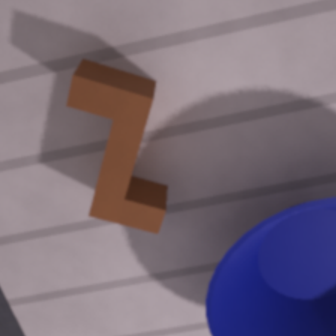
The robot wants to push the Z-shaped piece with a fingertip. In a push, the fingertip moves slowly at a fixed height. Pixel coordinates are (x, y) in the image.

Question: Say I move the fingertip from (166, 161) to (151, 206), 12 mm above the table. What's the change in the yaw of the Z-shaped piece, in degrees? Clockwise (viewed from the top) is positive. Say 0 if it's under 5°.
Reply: 13
